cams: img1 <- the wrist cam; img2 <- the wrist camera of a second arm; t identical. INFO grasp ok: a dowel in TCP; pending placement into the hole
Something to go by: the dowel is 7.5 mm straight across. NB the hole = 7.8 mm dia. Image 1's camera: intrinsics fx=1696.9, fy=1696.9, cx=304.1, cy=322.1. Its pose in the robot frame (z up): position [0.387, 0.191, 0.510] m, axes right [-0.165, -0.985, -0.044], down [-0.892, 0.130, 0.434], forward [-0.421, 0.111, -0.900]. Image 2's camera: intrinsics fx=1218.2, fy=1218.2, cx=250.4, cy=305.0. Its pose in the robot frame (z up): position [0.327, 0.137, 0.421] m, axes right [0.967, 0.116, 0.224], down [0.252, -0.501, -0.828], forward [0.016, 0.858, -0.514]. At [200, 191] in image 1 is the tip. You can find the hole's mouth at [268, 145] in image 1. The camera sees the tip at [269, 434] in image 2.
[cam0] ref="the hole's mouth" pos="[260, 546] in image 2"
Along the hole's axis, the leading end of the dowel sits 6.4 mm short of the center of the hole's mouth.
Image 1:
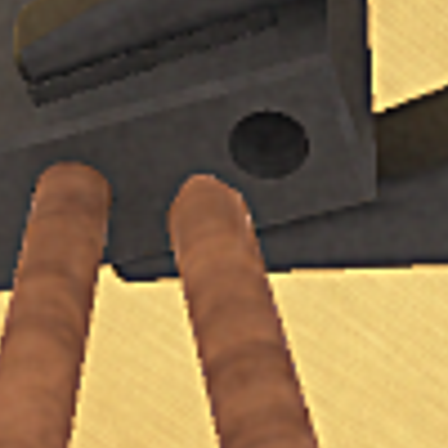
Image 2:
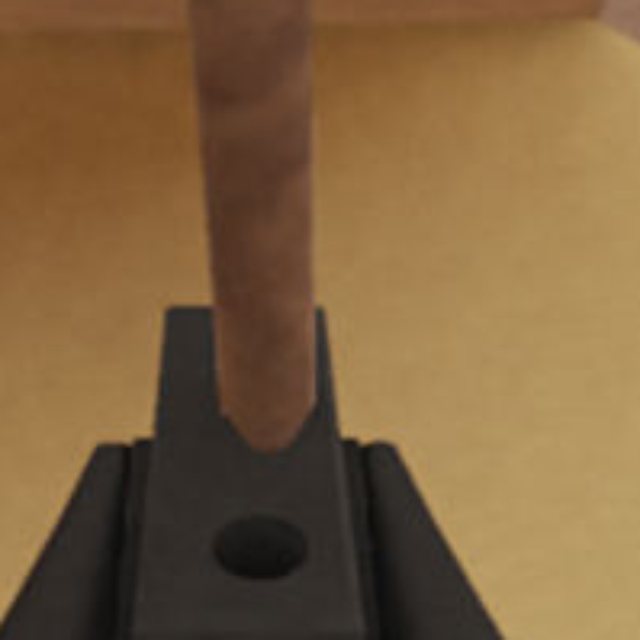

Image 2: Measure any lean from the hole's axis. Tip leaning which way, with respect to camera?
Away from the camera.

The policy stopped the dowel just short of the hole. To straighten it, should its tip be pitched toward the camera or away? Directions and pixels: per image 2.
Its tip should be pitched toward the camera.
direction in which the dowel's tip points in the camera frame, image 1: [-0.19, -0.60, 0.78]
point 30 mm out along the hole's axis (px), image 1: [260, 340]
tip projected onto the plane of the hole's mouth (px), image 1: [204, 154]
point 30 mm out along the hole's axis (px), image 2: [265, 205]
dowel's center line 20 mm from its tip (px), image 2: [260, 242]

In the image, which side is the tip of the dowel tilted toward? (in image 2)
Right

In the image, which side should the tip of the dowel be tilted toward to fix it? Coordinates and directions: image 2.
Left

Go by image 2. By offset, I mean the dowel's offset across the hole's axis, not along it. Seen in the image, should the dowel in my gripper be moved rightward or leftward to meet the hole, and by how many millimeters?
Leftward, 1 mm

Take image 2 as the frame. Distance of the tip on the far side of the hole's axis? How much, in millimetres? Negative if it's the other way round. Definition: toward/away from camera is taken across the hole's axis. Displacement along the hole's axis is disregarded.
6

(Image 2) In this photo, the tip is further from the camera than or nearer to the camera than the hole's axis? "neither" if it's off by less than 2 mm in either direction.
further
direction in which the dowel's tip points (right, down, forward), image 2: [0.04, 0.75, 0.66]
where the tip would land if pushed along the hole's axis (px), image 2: [268, 496]
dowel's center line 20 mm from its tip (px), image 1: [235, 319]

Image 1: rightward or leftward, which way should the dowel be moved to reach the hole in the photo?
rightward
